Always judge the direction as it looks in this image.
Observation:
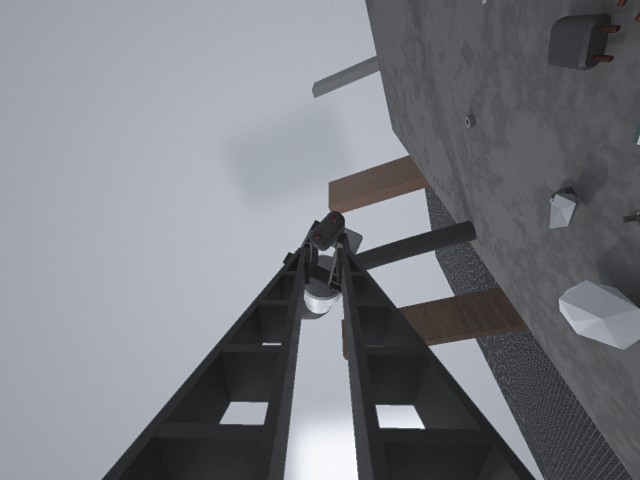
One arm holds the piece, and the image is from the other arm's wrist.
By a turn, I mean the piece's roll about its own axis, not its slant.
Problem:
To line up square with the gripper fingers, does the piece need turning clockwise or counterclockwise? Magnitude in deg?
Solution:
Counterclockwise, 17.9°
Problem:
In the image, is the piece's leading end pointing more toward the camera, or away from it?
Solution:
Toward
